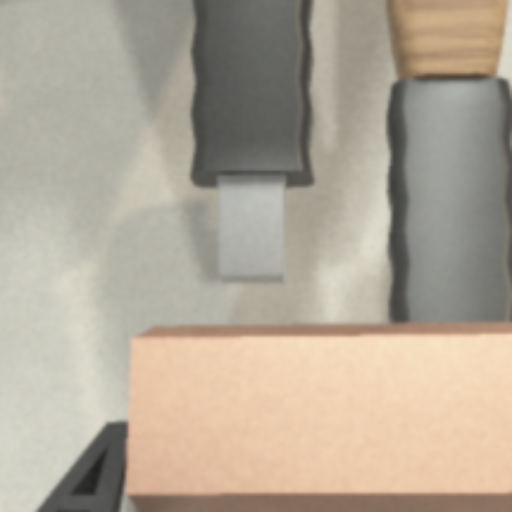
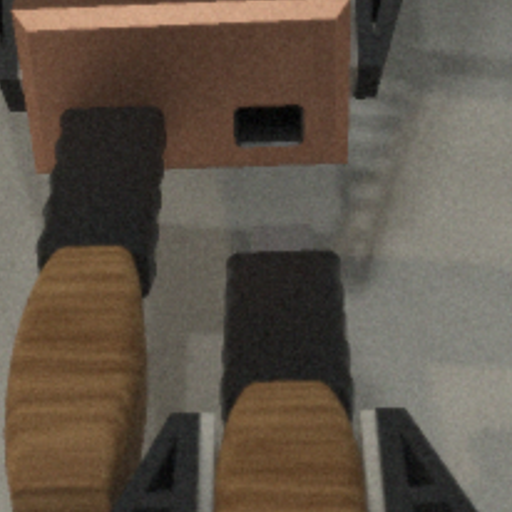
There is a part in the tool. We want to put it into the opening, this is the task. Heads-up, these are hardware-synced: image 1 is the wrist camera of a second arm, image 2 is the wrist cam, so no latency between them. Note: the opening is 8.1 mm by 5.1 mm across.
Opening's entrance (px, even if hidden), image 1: (258, 373)
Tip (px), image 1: (252, 279)
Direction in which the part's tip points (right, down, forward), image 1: [0.00, 1.00, -0.06]
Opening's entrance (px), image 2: (269, 126)
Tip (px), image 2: (282, 239)
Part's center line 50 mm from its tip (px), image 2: (288, 466)
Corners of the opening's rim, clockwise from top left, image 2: (236, 109), (301, 107), (301, 142), (237, 145)
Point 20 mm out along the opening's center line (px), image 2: (271, 217)
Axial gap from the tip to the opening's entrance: 13.2 mm
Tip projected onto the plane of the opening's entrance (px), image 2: (280, 180)
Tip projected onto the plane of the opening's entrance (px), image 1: (250, 396)
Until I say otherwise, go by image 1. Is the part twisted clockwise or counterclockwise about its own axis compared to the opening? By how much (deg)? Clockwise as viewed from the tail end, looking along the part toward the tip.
0 degrees
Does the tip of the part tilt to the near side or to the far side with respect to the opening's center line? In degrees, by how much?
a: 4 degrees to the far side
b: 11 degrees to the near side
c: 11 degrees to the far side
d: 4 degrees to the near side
c
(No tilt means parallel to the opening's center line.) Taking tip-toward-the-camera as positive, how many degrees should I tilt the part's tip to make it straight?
11 degrees
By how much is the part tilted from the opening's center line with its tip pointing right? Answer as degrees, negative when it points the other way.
1
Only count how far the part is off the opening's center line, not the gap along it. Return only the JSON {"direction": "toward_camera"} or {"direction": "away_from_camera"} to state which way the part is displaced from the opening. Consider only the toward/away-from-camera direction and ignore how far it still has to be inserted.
{"direction": "away_from_camera"}
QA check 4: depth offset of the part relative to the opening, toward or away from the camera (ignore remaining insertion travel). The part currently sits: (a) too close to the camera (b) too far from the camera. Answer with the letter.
b
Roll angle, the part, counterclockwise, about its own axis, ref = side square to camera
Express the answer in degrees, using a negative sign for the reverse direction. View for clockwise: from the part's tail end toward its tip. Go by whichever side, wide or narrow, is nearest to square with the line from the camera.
-4
